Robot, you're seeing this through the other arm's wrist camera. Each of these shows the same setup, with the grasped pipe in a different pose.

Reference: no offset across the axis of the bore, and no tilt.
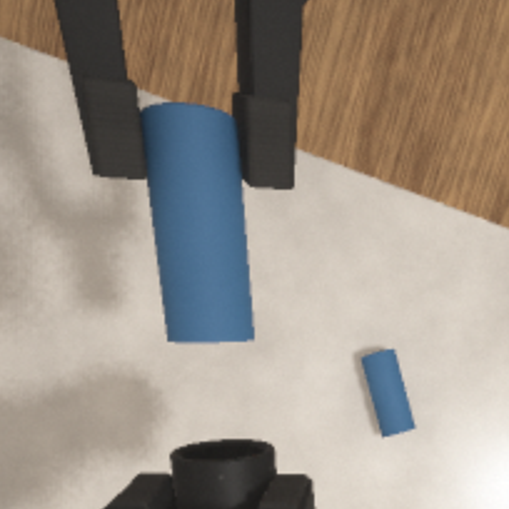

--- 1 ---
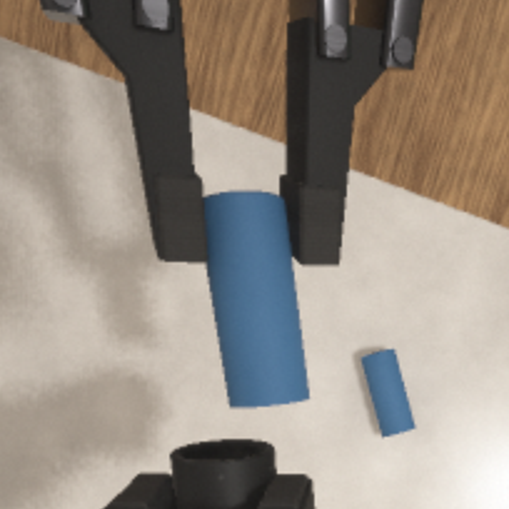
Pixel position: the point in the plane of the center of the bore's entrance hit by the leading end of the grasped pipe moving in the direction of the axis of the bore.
(273, 446)

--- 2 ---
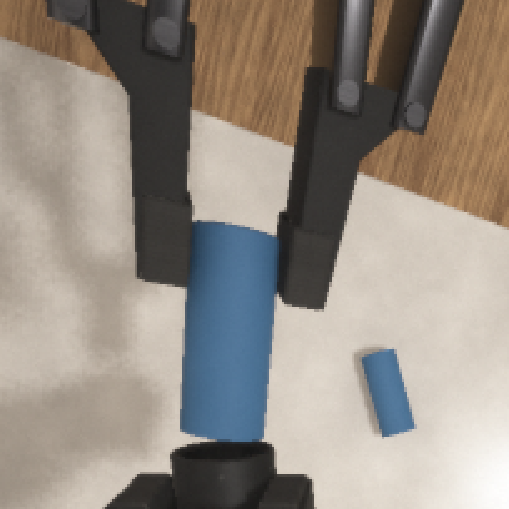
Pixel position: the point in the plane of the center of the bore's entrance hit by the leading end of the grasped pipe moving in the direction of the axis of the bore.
(224, 452)

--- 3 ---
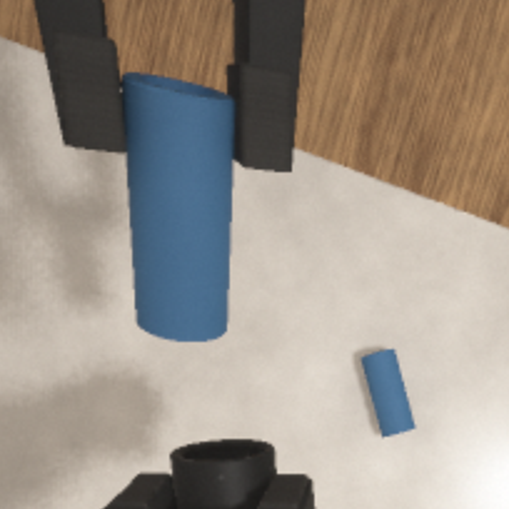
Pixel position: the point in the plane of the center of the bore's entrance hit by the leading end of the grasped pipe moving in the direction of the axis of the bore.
(197, 451)

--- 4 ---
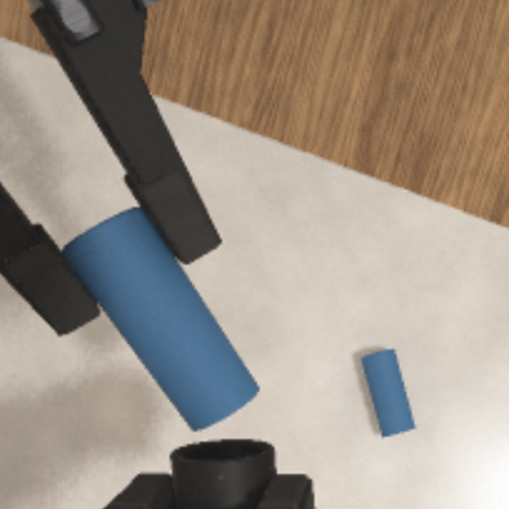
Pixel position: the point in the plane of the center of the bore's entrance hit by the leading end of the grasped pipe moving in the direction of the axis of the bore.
(229, 447)

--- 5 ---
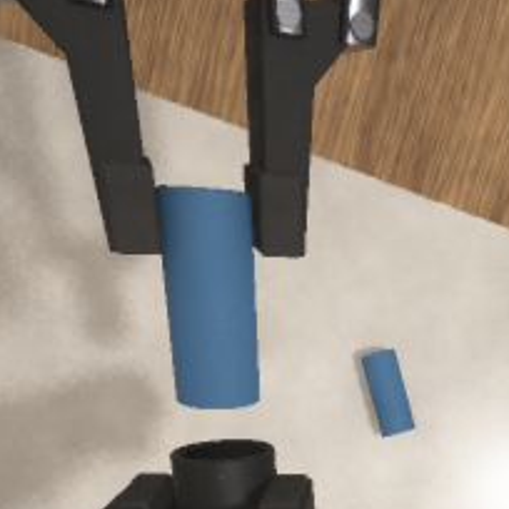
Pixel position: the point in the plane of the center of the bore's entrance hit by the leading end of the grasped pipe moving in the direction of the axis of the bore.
(224, 447)

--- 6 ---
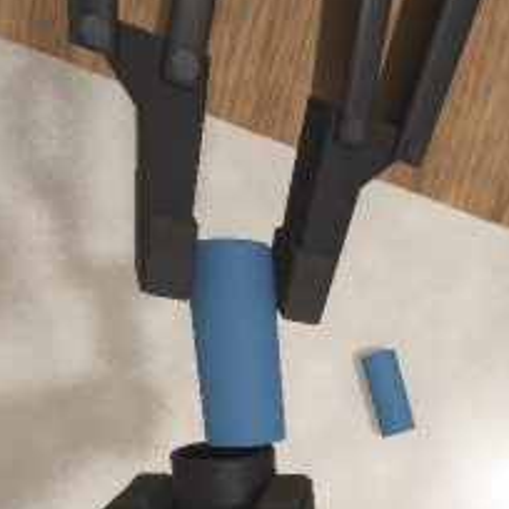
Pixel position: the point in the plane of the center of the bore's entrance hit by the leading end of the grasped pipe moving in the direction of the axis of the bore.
(247, 447)
